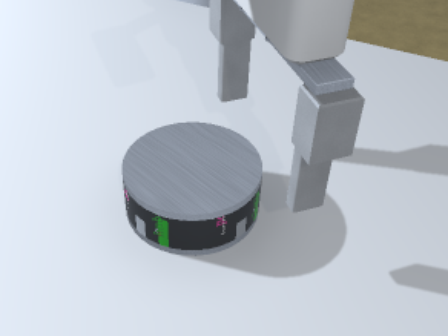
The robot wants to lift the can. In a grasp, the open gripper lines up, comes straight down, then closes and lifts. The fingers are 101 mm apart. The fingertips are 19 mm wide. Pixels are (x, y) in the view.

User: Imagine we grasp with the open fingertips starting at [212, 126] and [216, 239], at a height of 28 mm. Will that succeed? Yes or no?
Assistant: Yes
